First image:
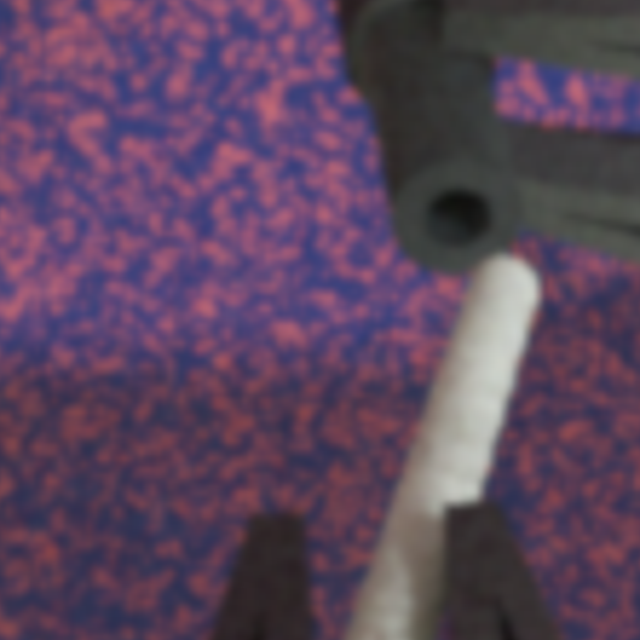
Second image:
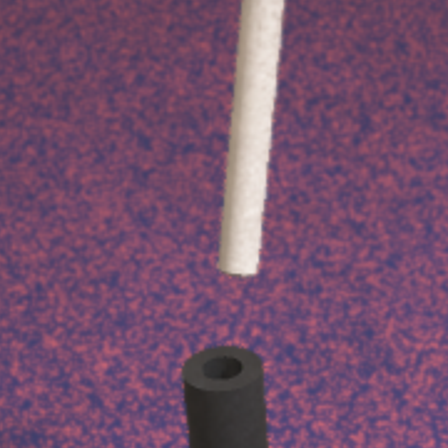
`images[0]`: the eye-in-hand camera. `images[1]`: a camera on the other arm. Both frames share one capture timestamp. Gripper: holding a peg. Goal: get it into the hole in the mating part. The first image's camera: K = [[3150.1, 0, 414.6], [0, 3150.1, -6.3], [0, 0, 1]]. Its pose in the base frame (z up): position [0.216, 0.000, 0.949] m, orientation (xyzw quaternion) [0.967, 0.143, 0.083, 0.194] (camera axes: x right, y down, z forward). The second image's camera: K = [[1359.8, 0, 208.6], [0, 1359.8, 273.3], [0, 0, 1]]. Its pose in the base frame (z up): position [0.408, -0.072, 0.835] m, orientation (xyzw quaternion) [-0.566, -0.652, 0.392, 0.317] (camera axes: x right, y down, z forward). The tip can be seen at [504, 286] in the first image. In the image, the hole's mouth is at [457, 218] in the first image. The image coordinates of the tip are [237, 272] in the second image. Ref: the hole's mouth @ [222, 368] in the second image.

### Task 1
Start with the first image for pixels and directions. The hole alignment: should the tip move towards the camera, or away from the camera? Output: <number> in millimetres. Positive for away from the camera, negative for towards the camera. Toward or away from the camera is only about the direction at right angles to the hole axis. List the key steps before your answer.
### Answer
The first image: tip at [504, 286], hole at [457, 218]
The second image: tip at [237, 272], hole at [222, 368]
Let g be the gap along the axis, d the offset away from the first image's camera, and s the offset to the right in the first image
s ≈ 2.2 mm
In the first image it looks 5.3 mm out along the axis: 0.52 g + 0.86 d - 0.01 s = 5.3
In the second image it looks 10.7 mm out along the axis: 0.83 g - 0.17 d - 0.52 s = 10.7
Solving: g = 13.8 mm, d = -2.2 mm
So: 2.2
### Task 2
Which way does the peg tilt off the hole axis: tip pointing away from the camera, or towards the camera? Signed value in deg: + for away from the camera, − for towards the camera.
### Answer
14
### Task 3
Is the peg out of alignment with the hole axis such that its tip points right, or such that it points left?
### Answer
right
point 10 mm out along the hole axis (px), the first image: [473, 289]
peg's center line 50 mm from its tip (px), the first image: [403, 600]
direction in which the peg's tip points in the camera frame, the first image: [0.14, -0.25, 0.96]
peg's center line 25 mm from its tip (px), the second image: [258, 53]
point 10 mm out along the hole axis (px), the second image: [215, 296]
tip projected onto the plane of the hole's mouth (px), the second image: [244, 372]
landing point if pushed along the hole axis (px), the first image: [481, 187]
